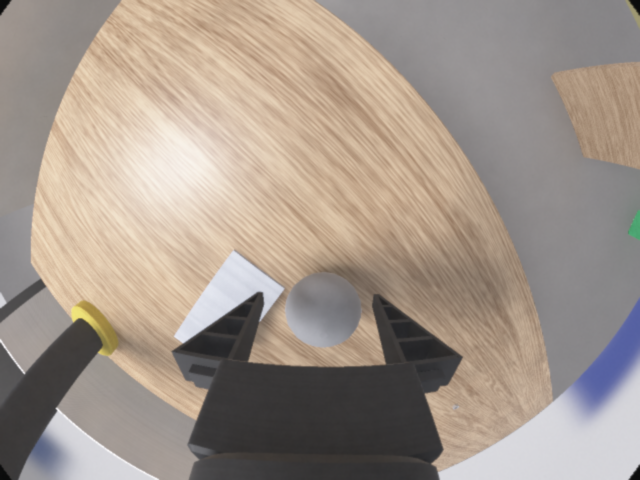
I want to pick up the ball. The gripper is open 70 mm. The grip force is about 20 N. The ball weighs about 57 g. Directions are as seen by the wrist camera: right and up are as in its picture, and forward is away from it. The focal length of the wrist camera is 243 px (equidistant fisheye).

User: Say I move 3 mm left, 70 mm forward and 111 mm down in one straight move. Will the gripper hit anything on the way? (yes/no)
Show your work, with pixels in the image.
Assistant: Path of the gripper's tip: (318, 300) to (316, 384)
Height above the table: 48 mm to 21 mm
Nothing is in the way.
Answer: no

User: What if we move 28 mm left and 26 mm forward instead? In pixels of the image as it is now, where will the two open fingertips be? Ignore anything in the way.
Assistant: (236, 288) and (327, 292)

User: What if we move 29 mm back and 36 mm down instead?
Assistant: (256, 369) and (379, 371)
